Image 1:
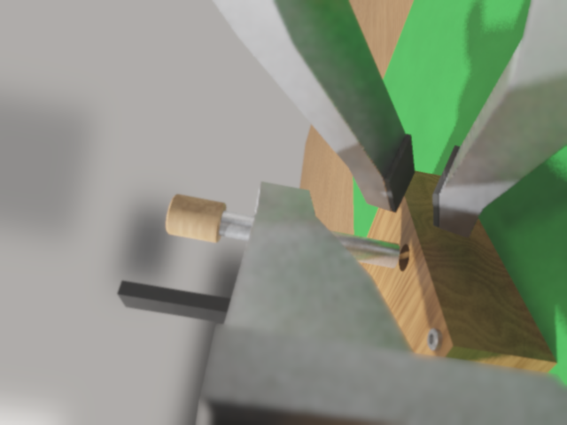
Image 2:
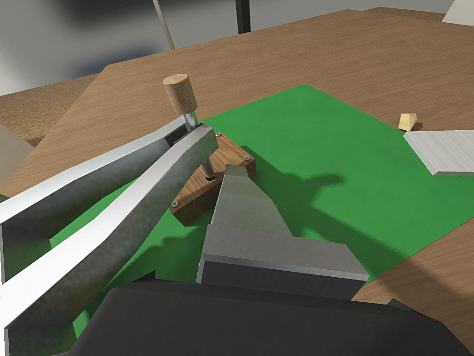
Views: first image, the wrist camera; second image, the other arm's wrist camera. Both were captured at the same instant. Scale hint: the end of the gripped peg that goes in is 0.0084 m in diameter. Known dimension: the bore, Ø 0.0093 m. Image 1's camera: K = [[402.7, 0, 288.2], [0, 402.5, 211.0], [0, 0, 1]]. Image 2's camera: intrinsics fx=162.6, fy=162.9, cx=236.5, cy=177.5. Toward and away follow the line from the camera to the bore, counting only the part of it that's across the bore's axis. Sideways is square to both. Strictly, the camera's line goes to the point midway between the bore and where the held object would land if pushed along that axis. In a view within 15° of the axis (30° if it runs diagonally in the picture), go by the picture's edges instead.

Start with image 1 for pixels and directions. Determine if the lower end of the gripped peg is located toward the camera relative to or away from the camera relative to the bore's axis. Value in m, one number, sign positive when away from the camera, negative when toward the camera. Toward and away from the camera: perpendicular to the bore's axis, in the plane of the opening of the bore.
0.000
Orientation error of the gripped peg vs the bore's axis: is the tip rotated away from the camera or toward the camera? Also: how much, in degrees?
toward, 2°
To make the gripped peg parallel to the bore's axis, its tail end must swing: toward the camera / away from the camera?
toward
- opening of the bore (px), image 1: [404, 257]
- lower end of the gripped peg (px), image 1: [395, 255]
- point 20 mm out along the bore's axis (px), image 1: [345, 247]
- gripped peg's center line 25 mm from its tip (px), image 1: [321, 241]
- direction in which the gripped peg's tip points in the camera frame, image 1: [0.98, 0.19, 0.03]
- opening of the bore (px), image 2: [210, 176]
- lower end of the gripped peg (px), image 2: [210, 174]
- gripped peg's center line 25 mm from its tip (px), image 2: [202, 152]
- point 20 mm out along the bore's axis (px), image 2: [204, 160]
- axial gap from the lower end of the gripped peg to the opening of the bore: 0.003 m
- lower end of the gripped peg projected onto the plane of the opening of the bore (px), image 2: [210, 176]
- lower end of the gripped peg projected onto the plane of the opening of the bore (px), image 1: [403, 257]
